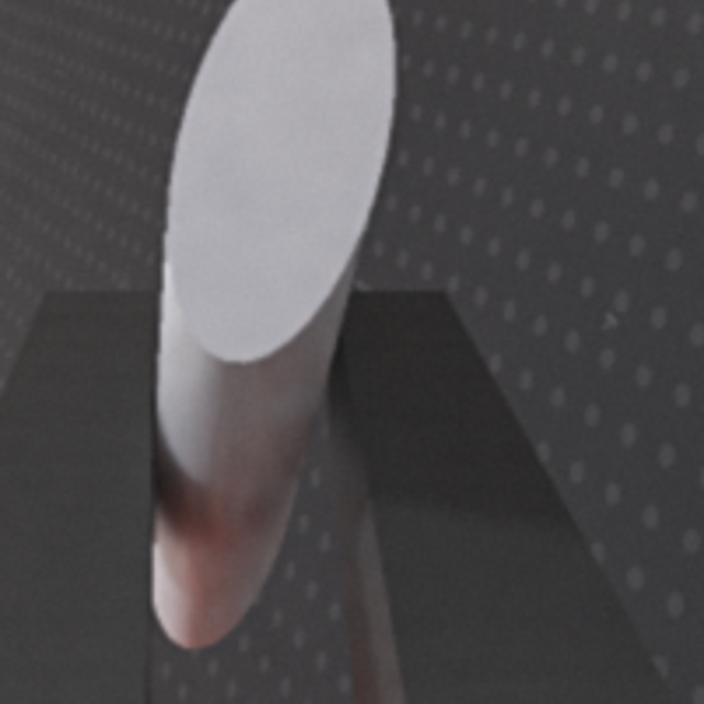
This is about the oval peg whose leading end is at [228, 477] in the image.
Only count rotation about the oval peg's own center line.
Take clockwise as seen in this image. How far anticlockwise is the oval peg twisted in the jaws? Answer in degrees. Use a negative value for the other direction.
-15
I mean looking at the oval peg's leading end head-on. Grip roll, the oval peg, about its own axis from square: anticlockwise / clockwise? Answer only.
anticlockwise
